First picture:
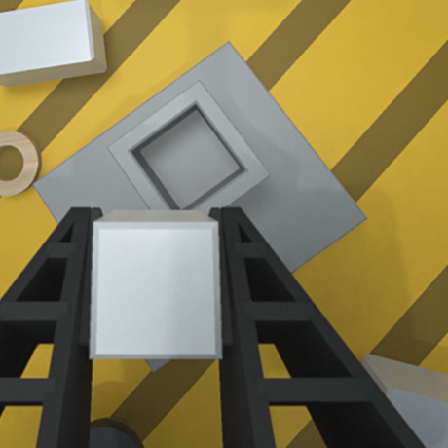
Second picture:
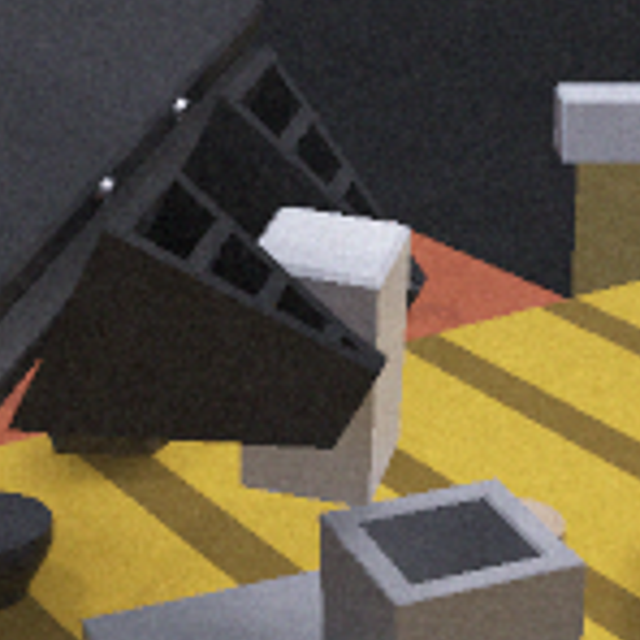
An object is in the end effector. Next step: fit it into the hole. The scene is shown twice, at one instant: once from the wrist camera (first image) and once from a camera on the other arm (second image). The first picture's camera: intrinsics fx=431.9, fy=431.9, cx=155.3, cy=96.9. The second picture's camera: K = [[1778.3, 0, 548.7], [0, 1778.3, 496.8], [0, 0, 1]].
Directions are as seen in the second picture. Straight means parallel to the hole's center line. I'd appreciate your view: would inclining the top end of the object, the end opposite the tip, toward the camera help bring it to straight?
No
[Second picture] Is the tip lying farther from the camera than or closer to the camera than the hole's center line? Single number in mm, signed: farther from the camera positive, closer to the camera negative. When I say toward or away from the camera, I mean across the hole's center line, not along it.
+13.9
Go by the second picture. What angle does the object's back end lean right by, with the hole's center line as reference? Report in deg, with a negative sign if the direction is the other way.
+3.1
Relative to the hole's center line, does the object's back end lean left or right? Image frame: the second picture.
right
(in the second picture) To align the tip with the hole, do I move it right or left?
right
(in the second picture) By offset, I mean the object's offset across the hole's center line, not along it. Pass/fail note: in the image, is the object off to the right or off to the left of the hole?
Off to the left
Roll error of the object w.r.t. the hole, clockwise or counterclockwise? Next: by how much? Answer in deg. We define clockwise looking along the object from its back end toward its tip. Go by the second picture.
clockwise, 35.4°
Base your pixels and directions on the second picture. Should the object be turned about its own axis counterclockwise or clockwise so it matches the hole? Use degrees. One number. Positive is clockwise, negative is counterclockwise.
-35.4
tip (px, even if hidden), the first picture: (155, 252)
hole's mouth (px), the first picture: (186, 160)
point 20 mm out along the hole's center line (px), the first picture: (184, 162)
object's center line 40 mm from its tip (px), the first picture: (155, 285)
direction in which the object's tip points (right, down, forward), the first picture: [0.00, 0.20, 0.98]
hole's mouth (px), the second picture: (449, 536)
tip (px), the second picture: (321, 467)
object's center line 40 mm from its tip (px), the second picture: (327, 258)
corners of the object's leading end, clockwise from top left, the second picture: (281, 429), (390, 447), (363, 507), (249, 488)
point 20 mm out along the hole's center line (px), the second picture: (450, 428)
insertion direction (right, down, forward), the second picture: [-0.03, 0.89, 0.45]
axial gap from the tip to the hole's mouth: 6.4 mm
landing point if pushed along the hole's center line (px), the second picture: (322, 500)
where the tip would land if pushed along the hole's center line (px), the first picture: (158, 247)
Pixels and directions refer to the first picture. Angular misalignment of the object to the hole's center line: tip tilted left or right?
left
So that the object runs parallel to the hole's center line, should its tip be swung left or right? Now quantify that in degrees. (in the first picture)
right, 6.1°
